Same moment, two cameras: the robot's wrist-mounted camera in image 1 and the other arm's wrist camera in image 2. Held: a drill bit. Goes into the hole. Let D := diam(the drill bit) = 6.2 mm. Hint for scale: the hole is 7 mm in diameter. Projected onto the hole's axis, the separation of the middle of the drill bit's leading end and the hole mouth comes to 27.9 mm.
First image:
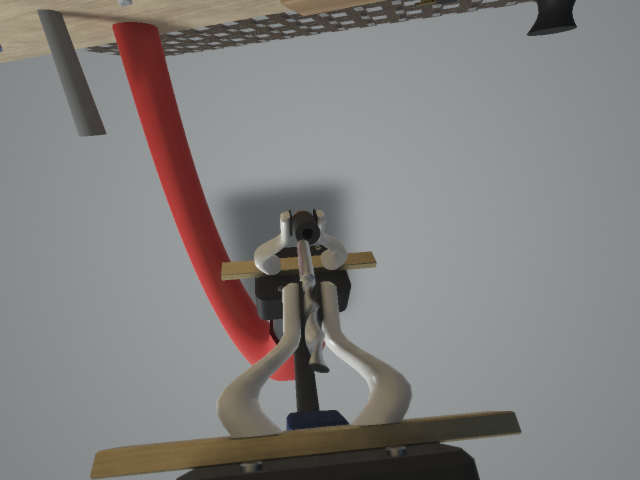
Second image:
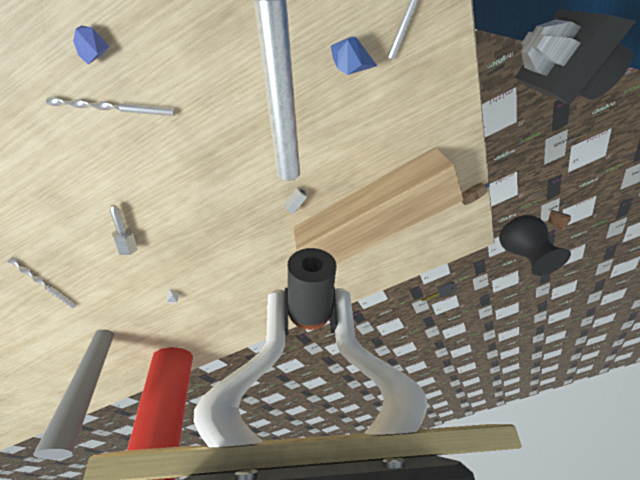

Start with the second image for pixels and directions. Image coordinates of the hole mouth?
(312, 264)

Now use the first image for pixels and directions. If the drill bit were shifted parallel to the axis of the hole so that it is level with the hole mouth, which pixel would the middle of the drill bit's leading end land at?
(296, 226)

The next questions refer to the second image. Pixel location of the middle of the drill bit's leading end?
(289, 176)

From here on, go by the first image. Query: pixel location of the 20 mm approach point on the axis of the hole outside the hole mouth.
(313, 246)

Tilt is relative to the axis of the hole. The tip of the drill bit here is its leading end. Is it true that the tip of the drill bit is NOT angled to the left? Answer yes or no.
yes

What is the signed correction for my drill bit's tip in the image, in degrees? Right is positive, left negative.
-5°

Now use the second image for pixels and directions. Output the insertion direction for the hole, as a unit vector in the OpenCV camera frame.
[-0.05, 0.77, 0.64]

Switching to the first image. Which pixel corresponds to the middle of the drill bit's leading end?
(302, 244)

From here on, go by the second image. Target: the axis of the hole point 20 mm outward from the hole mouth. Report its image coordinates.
(314, 211)

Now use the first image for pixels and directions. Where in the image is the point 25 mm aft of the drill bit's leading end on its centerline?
(305, 267)

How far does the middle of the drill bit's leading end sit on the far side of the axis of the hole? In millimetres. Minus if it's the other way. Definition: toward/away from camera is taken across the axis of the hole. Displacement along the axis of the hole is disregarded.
-7

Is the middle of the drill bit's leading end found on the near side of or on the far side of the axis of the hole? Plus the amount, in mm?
7 mm to the near side

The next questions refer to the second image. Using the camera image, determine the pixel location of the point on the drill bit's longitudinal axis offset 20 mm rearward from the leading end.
(280, 95)

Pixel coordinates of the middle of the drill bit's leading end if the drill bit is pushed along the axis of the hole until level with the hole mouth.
(290, 254)

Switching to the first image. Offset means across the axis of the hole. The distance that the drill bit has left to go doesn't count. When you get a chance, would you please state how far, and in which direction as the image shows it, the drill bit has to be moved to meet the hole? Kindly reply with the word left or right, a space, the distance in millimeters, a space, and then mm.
right 5 mm

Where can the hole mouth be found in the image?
(308, 233)

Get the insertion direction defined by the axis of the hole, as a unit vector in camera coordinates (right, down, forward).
[-0.19, -0.37, 0.91]

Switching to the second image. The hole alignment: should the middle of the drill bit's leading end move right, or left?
right

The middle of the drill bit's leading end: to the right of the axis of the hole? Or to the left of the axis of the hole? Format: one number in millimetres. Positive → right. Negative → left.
-7
